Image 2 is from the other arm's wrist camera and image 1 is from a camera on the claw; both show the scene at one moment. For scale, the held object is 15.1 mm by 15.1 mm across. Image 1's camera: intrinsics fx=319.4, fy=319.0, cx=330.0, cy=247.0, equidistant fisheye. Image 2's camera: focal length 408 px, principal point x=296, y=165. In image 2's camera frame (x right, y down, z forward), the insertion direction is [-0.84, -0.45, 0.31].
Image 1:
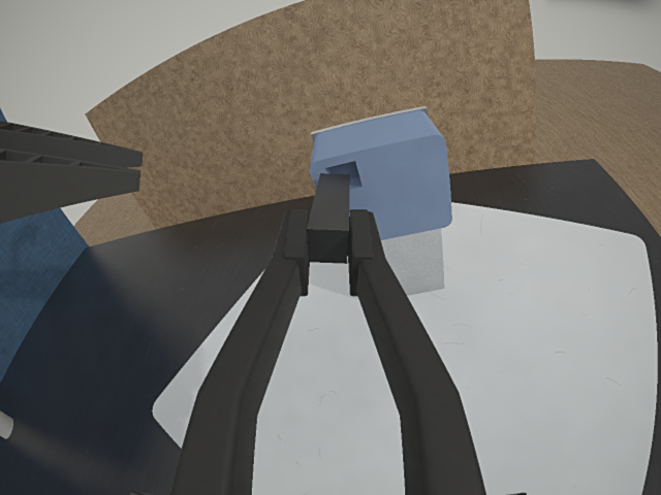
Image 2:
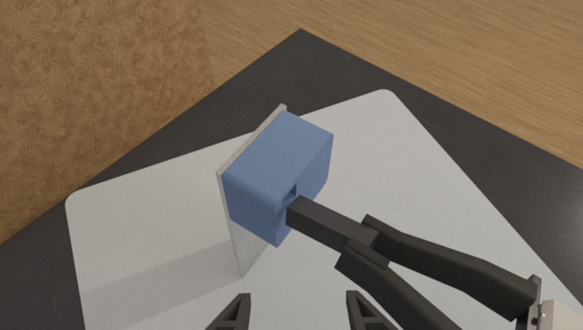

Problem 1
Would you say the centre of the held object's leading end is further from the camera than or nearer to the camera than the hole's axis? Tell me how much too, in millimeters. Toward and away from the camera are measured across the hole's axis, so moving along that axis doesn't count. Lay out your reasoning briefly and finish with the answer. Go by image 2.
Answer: Image 2: tip at x=292, y=209, hole at x=289, y=198
Image 1: tip at x=334, y=187, hole at x=344, y=177
Let g be the gap along the axis, d the offset away from image 2's camera, and s the offset downward in image 2
s ≈ 5.4 mm
In image 2 it looks 5.2 mm out along the axis: 0.96 g + 0.29 d = 5.2
In image 1 it looks -5.0 mm across the axis (right is positive): 0.65 d - 0.76 s = -5.0
Solving: g = 5.8 mm, d = -1.4 mm
Answer: 1.4 mm nearer
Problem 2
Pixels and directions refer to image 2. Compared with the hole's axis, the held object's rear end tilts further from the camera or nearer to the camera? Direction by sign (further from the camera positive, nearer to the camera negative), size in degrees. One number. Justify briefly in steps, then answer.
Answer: If it were straight, the held object would be seen about 74° from end-on
It's seen about 67° from end-on
Its rear end leans 74 - 67 = 7° nearer to the camera, so its tip points further from the camera
Answer: -7
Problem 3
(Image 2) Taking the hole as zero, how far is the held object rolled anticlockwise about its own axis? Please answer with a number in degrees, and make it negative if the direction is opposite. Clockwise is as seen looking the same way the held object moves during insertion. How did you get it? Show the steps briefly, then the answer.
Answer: Across its tip, its midline runs from x=285, y=215 to x=298, y=203
Matched to the hole, that would run from x=285, y=218 to x=298, y=201
So it's rolled about 16° clockwise
Answer: -16
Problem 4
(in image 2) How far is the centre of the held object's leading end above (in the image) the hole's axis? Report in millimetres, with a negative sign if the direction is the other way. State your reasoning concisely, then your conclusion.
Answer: Tip at x=292, y=209, hole at x=289, y=198
Gap along the axis ≈ 5.8 mm
Pushed straight in, it lands at x=284, y=205
Its miss has a component of 8.4 px toward the bottom of the picture
Scale that way ≈ 1.57 px/mm
Offset = 8.4 / 1.57 = 5.4 mm
Answer: -5.4
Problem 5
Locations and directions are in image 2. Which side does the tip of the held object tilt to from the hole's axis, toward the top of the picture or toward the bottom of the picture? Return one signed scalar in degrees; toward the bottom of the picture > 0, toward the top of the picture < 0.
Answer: 3
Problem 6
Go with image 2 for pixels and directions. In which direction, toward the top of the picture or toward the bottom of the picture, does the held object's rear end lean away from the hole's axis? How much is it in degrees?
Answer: 3° up
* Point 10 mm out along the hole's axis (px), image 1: x=344, y=187
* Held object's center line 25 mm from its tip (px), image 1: x=332, y=209
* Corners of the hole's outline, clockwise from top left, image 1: x=325, y=168, x=355, y=160, x=362, y=186, x=333, y=193
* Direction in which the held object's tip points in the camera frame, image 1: [0.06, -0.56, 0.82]
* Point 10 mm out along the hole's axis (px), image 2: x=302, y=205
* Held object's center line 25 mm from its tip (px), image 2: x=326, y=226
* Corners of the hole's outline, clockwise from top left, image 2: x=296, y=182, x=296, y=196, x=282, y=213, x=282, y=200
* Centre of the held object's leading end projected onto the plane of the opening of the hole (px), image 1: x=335, y=181
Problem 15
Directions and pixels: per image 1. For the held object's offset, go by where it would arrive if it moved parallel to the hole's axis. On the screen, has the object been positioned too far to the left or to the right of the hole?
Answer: It has been positioned too far to the left.
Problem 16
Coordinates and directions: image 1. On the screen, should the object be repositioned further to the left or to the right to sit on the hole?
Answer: It should be repositioned further to the right.
